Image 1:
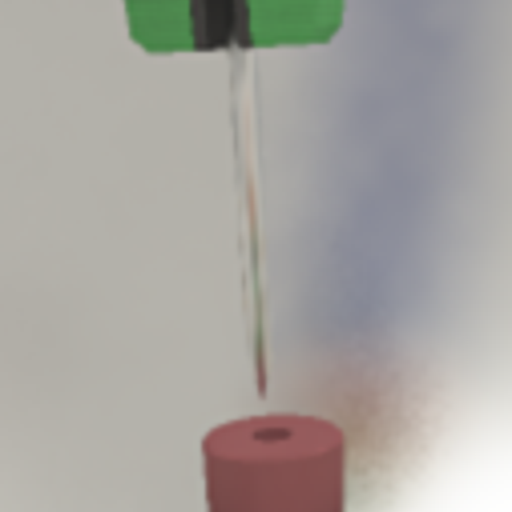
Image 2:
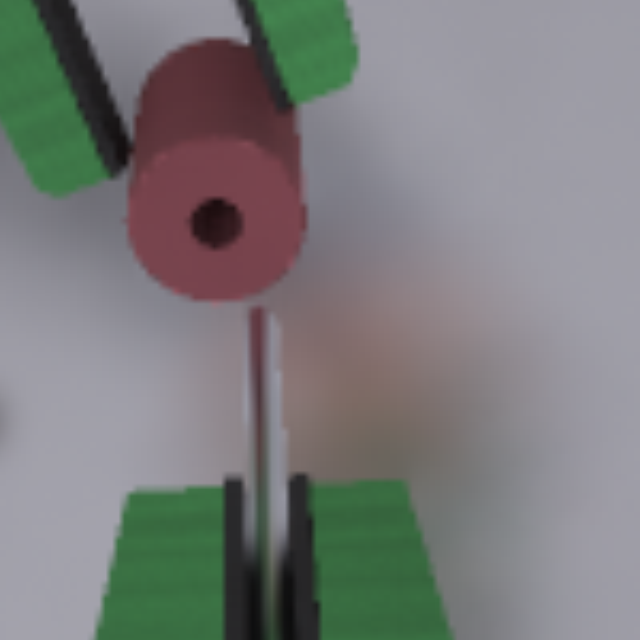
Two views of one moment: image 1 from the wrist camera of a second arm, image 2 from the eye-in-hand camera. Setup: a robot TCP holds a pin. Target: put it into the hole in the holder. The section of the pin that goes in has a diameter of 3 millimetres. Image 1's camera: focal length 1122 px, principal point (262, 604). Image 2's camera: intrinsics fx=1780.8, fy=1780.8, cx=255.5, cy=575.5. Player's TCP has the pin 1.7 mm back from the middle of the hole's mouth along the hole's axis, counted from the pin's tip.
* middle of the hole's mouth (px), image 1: (272, 434)
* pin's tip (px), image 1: (262, 399)
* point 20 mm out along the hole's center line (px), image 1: (262, 244)
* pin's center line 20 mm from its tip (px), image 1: (252, 216)
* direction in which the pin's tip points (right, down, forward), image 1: [0.05, 0.89, 0.45]
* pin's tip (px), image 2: (259, 303)
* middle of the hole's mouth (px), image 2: (216, 223)
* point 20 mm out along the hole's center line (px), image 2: (216, 337)
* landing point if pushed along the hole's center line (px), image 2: (258, 294)
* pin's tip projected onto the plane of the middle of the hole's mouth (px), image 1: (263, 414)
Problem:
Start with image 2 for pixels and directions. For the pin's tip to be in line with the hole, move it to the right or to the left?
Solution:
left
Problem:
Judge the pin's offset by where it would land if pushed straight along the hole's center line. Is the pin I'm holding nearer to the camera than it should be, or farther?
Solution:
It's farther than it should be.
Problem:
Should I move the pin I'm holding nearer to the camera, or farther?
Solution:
I should move it nearer.
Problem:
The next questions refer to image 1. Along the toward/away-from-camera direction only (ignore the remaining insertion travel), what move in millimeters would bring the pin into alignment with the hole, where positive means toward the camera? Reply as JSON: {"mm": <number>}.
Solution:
{"mm": 8}
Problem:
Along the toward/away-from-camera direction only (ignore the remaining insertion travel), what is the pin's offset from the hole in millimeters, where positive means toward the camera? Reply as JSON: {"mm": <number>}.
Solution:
{"mm": -8}
